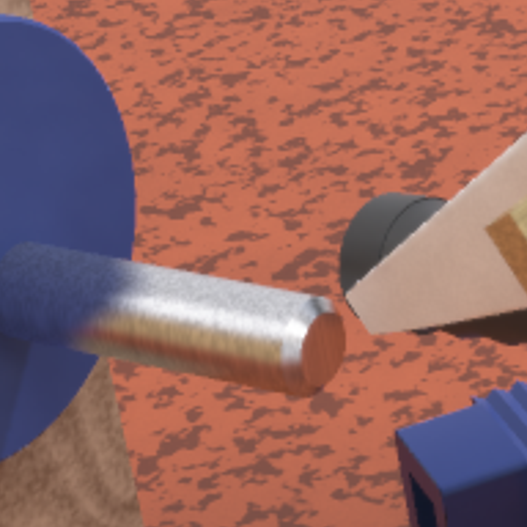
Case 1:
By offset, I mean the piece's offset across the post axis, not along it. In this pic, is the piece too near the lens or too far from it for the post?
Too far

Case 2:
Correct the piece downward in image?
Yes

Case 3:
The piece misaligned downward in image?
No

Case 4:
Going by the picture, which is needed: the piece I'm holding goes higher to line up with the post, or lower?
lower

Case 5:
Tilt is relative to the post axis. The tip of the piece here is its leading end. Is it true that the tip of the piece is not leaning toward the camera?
Yes
